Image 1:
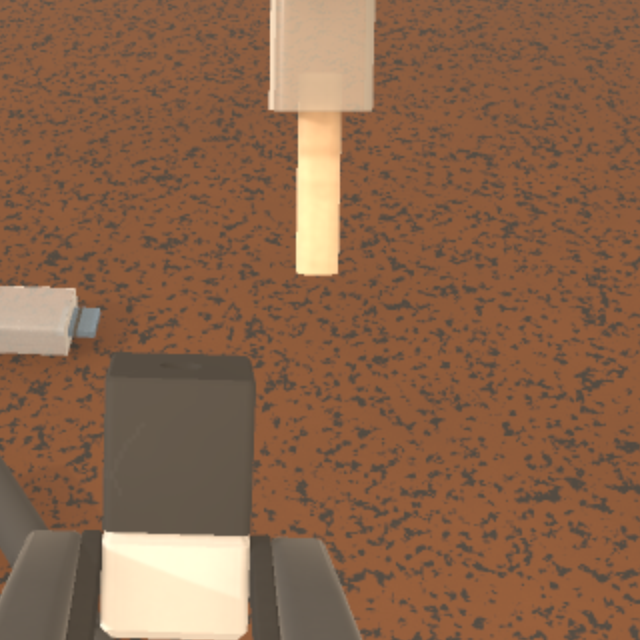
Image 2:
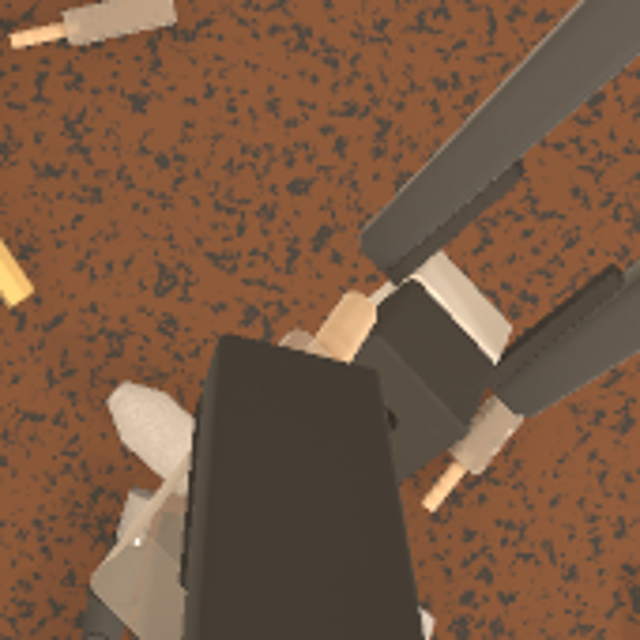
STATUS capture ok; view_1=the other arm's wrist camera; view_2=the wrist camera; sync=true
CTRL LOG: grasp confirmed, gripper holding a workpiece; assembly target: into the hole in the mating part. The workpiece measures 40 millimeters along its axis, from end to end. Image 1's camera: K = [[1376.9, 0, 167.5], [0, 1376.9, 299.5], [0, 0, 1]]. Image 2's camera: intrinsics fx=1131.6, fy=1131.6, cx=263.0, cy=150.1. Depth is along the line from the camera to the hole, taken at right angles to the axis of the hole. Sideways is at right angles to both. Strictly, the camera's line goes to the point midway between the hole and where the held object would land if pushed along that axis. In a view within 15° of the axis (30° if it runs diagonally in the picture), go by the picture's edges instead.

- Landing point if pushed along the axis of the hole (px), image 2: x=394, y=259
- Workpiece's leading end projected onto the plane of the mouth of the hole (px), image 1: x=311, y=401
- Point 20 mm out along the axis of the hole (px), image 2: x=312, y=531
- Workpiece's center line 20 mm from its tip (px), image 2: x=280, y=427
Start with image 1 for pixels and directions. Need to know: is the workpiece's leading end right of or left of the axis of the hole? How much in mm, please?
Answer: 11.9 mm right
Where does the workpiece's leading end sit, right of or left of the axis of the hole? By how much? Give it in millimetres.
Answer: 11.9 mm right
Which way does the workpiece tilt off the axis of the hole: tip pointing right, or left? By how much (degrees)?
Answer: 1.4 degrees right
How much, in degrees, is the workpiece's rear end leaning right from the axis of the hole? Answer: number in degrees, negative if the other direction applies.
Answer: -1.4
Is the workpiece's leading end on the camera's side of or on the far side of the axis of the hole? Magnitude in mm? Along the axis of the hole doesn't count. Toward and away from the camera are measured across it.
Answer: 13.2 mm to the camera's side
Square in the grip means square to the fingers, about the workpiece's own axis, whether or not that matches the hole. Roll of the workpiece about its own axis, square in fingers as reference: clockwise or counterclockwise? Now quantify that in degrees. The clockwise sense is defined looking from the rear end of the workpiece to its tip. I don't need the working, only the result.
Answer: 24.5 degrees clockwise
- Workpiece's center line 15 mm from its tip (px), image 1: x=320, y=93
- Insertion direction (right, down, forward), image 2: [0.38, -0.30, 0.88]
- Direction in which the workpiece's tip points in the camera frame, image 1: [0.00, 0.99, 0.15]
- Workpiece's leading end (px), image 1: x=316, y=272
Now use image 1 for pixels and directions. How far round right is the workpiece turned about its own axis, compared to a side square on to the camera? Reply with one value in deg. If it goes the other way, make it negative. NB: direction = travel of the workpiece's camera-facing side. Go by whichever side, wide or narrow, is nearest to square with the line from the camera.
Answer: 7.3
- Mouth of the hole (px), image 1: x=181, y=365
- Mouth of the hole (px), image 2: x=379, y=415
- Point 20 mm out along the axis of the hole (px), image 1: x=186, y=156
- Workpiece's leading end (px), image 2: x=360, y=307
